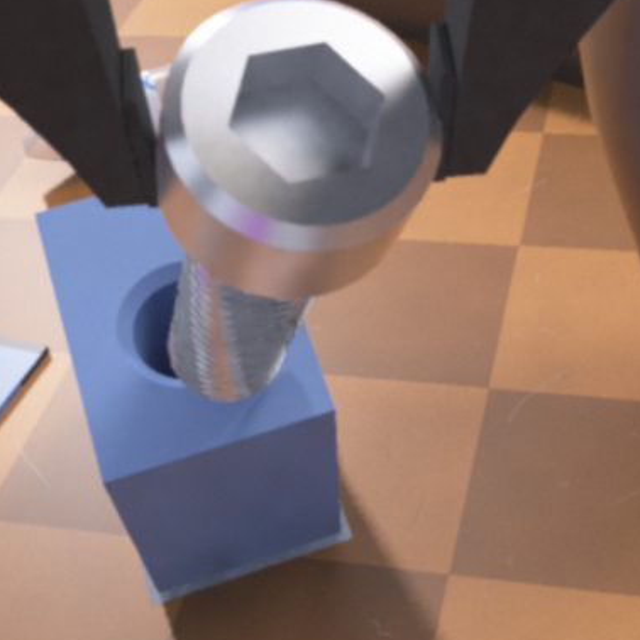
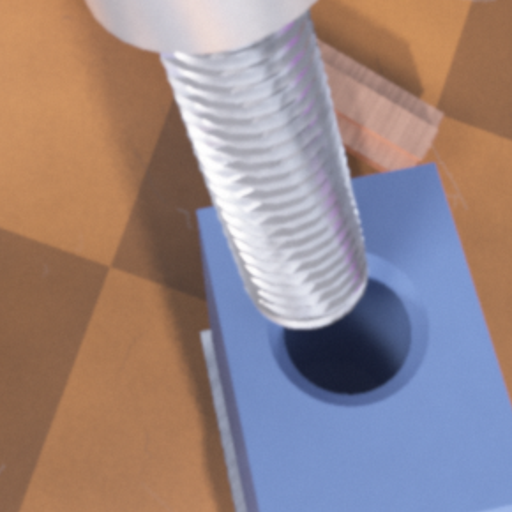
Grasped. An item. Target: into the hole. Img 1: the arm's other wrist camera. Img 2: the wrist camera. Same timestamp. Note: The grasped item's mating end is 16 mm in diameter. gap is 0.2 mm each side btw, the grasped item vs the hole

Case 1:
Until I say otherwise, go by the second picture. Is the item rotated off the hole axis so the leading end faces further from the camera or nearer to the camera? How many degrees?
Nearer, 9°
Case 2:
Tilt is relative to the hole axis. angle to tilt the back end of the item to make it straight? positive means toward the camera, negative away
+9°
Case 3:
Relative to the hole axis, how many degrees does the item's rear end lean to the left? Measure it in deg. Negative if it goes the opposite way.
12
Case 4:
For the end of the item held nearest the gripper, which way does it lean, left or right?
left
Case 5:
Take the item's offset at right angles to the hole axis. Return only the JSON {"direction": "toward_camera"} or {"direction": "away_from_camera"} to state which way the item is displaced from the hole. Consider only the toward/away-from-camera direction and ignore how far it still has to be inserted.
{"direction": "away_from_camera"}
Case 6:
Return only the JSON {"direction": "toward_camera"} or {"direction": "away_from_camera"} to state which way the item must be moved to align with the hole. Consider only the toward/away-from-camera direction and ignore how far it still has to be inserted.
{"direction": "toward_camera"}
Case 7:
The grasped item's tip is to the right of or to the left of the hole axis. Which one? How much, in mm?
Left, 6 mm
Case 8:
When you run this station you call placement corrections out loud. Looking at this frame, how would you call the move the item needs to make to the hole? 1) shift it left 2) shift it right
2
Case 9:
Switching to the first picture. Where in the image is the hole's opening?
(188, 321)
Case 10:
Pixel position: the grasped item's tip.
(224, 348)
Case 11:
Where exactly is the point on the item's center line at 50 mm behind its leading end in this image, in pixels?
(274, 207)
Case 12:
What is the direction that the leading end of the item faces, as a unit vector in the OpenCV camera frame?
[-0.21, 0.34, 0.92]
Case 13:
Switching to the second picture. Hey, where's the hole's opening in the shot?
(348, 326)
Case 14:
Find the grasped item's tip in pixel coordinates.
(307, 276)
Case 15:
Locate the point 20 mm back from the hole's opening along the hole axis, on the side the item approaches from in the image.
(358, 267)
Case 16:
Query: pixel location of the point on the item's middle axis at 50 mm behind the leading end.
(227, 7)
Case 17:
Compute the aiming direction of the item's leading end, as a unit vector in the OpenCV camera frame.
[0.17, 0.64, 0.75]
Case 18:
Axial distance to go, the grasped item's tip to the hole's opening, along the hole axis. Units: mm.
2 mm
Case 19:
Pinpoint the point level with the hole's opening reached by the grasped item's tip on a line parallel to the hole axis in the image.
(307, 281)
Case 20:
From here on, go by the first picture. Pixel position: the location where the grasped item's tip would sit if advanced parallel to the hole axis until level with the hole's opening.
(226, 355)
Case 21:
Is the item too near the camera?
Yes
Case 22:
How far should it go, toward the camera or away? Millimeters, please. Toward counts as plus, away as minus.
-7 mm
